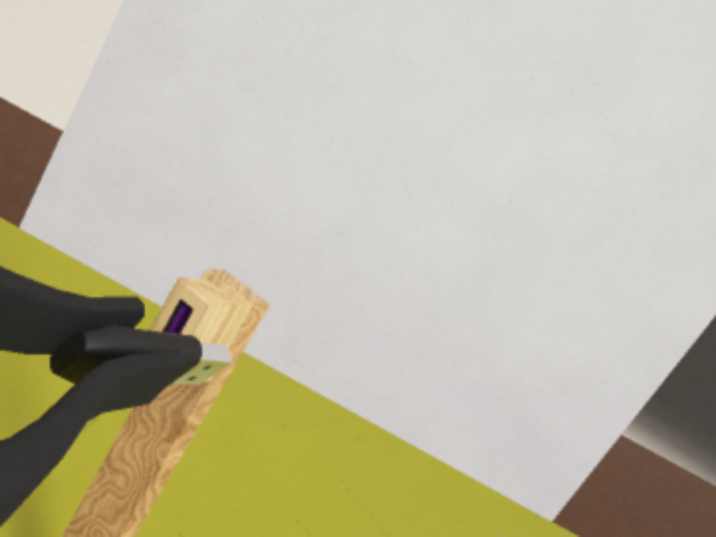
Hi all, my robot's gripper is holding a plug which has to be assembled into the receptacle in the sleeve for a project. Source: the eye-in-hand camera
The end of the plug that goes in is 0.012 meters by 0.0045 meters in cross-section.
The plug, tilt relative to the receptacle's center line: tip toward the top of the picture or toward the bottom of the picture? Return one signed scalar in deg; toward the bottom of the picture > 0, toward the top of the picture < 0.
+5
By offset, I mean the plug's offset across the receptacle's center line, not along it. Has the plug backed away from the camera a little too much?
No
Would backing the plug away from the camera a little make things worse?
No
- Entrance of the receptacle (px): (175, 324)
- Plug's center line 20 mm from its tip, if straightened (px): (161, 368)
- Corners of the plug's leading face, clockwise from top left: (193, 369), (227, 345), (233, 362), (199, 385)
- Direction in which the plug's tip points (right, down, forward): [0.72, 0.12, 0.69]
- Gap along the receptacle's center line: 1.2 mm
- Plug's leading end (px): (213, 365)
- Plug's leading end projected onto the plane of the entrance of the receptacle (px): (216, 365)
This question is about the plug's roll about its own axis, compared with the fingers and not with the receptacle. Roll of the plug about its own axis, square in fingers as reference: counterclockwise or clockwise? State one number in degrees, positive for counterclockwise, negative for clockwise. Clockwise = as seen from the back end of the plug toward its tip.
-12
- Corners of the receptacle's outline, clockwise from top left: (180, 297), (194, 309), (170, 351), (157, 339)
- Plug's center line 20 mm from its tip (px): (152, 360)
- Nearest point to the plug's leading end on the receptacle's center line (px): (172, 324)
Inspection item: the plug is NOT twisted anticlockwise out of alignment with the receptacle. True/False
True
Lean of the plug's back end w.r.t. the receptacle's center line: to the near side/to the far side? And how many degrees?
7 deg to the far side
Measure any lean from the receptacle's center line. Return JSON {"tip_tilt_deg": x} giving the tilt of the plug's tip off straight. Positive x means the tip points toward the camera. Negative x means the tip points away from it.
{"tip_tilt_deg": 7}
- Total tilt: 9 deg
